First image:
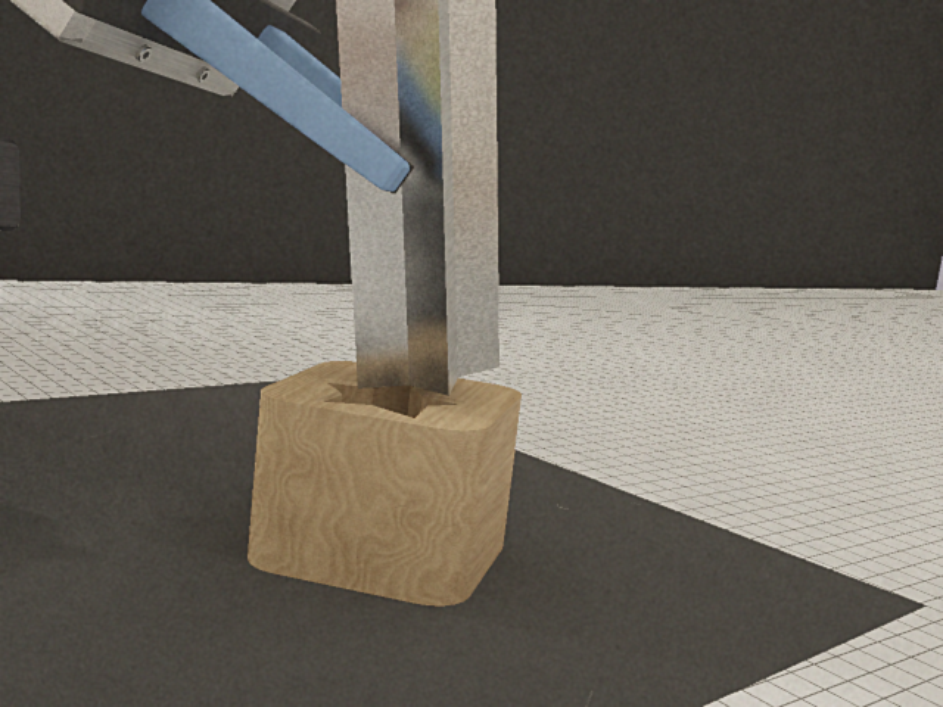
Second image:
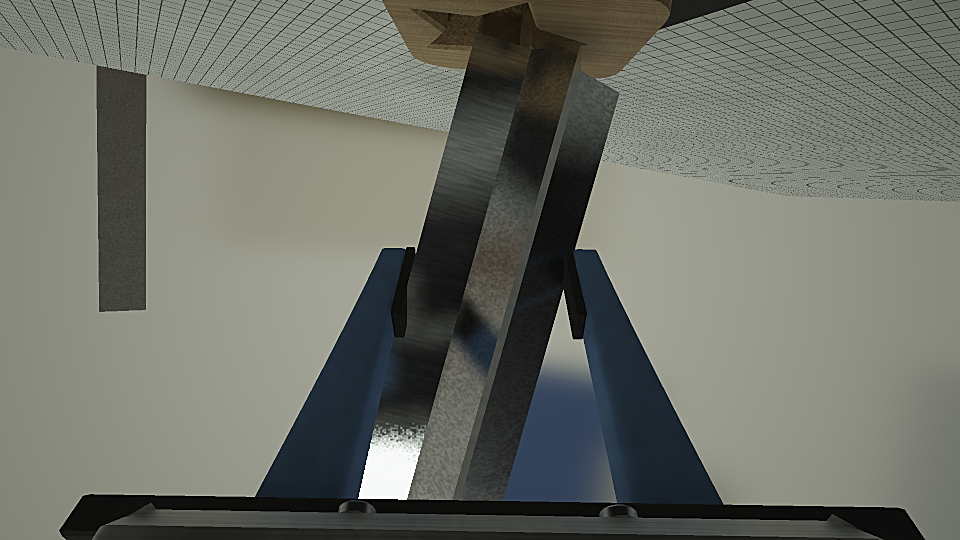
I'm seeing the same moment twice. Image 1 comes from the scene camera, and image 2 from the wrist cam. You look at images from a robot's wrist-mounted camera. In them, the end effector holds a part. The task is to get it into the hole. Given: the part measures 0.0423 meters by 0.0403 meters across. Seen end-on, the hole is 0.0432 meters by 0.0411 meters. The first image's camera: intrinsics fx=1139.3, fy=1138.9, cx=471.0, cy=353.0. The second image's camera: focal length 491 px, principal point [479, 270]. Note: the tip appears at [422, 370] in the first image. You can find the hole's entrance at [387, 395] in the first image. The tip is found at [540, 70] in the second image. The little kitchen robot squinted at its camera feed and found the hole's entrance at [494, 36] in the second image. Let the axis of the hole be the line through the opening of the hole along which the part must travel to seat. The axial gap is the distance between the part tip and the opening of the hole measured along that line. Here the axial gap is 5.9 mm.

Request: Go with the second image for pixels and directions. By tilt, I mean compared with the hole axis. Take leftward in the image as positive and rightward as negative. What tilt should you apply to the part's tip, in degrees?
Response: 10°

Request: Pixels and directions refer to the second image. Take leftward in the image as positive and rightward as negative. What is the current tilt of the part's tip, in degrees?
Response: -10°

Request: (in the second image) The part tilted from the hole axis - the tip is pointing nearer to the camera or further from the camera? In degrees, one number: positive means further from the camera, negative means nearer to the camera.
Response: +5

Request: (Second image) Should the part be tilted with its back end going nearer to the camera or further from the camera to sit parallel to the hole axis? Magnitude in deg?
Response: Further, 5°

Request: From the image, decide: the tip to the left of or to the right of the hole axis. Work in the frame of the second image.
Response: Right

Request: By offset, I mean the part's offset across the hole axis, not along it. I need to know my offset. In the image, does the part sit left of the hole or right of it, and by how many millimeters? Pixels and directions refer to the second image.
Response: Right of it, 13.2 mm

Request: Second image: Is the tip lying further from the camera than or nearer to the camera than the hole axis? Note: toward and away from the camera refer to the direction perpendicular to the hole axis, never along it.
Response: Further

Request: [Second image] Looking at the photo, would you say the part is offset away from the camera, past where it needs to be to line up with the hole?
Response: Yes
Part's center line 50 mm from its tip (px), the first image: [416, 198]
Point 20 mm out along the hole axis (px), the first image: [394, 325]
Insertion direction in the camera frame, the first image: [-0.11, 0.98, 0.18]
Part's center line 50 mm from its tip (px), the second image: [491, 248]
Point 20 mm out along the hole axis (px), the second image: [487, 116]
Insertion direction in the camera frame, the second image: [0.09, -0.99, -0.13]
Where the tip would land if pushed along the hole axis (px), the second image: [543, 48]
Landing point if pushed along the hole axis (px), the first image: [420, 390]
